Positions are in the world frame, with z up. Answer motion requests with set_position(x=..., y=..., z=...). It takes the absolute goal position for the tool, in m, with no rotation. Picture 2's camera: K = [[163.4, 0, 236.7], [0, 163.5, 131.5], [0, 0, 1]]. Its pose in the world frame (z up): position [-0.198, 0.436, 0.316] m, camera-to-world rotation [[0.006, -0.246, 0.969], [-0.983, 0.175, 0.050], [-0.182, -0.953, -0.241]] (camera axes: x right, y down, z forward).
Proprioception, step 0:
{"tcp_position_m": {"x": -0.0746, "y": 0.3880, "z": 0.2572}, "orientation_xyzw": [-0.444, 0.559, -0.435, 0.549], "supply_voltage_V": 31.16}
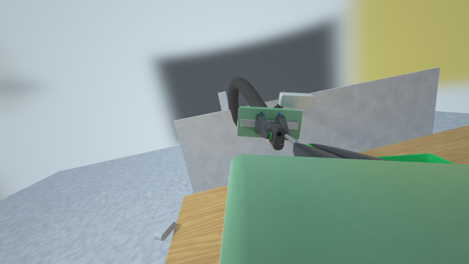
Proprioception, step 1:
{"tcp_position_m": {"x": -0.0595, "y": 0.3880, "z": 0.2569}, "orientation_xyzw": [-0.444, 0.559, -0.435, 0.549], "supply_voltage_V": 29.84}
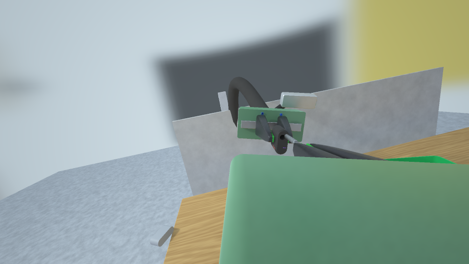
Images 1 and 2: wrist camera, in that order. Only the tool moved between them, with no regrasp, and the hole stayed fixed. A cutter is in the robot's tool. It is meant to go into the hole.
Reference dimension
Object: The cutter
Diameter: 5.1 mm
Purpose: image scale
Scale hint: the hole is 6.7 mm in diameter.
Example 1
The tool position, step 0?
{"x": -0.0746, "y": 0.3880, "z": 0.2572}
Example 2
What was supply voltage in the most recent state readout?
29.84 V
